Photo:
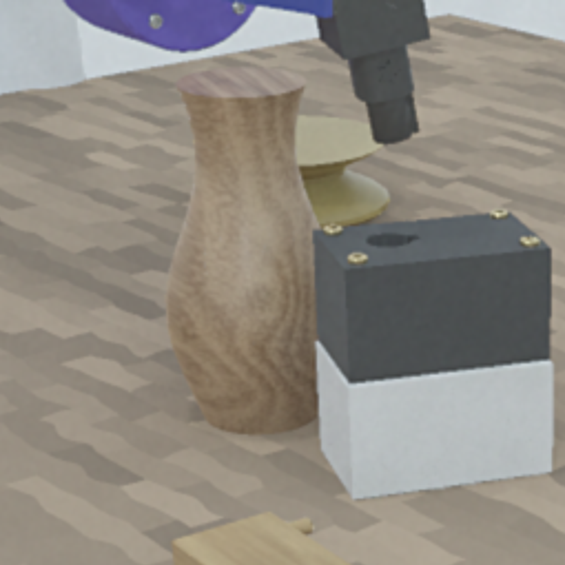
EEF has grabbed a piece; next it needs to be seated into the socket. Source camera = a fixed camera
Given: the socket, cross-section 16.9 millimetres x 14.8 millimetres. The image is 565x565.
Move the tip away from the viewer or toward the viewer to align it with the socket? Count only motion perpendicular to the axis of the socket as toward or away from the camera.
Toward
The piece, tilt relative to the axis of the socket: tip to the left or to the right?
Right
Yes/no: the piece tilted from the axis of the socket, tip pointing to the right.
Yes
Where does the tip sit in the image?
(393, 137)
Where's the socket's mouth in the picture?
(388, 239)
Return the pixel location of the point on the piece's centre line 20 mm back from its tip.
(381, 76)
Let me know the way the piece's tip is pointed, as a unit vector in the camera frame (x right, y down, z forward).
[0.13, 0.85, 0.51]
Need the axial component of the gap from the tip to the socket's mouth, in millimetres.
30
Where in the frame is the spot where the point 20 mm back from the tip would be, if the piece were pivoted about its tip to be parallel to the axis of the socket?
(391, 74)
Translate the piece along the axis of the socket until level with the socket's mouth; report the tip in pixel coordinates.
(395, 230)
